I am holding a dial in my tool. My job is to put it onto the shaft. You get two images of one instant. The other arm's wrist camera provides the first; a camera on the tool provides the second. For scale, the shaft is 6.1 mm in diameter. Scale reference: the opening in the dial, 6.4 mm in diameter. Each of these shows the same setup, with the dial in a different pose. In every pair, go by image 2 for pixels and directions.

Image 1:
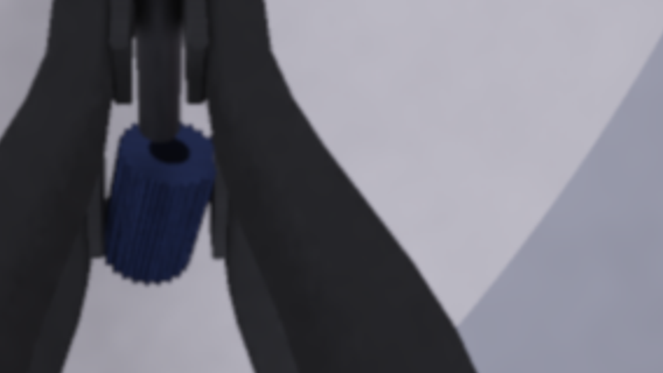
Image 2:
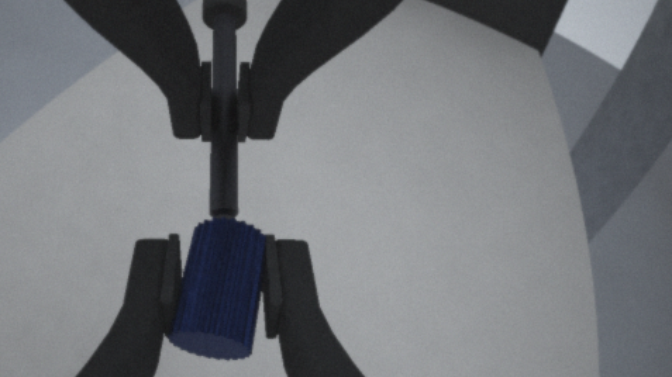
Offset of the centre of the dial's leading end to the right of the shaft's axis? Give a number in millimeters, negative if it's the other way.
+1.5
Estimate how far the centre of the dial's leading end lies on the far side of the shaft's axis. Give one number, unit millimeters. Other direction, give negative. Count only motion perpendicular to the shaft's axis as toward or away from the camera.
-0.2
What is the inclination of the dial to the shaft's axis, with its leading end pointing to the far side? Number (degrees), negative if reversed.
+12

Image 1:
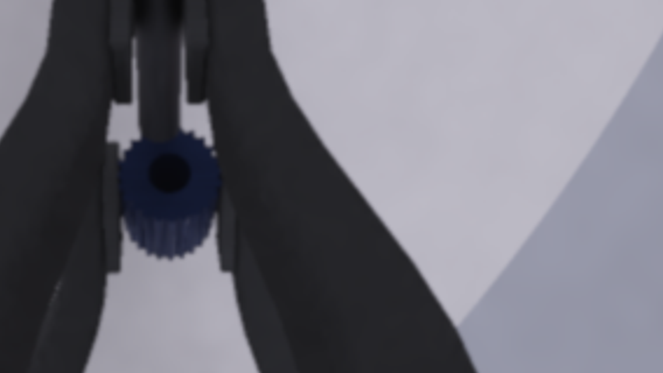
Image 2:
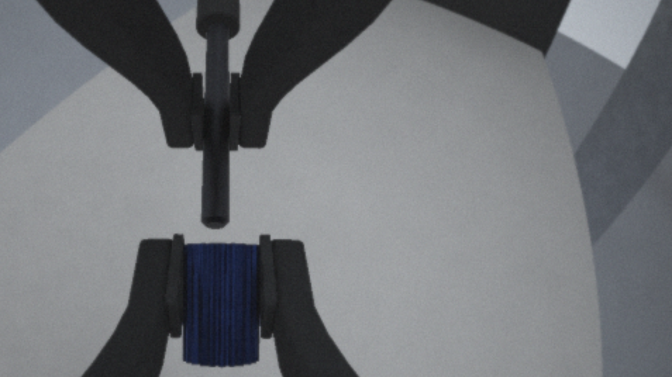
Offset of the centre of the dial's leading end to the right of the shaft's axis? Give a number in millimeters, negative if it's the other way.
+1.4
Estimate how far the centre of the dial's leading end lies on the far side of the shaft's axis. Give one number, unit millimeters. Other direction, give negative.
-3.7
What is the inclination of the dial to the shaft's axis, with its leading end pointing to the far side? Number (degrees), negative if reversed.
-15
